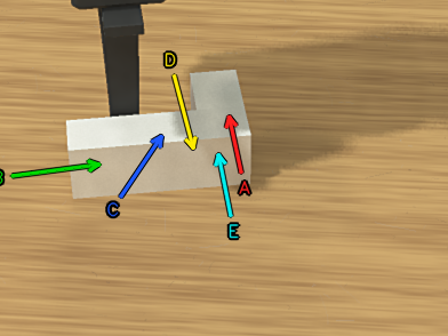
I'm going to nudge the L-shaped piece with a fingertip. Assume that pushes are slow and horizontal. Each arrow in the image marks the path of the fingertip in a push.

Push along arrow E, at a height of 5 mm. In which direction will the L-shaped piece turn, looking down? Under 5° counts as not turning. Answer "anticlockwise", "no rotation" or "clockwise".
anticlockwise
